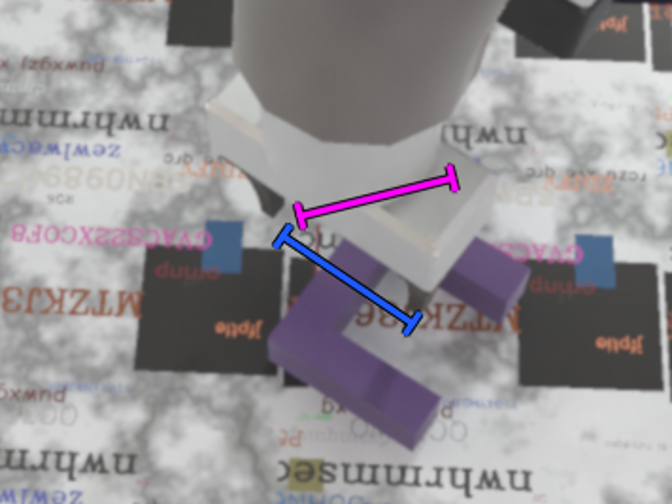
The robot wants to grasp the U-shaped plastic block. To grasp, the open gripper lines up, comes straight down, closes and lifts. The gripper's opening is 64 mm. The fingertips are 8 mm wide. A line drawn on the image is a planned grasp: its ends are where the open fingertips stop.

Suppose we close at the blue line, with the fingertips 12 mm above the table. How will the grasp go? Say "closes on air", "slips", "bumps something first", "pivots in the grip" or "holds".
holds
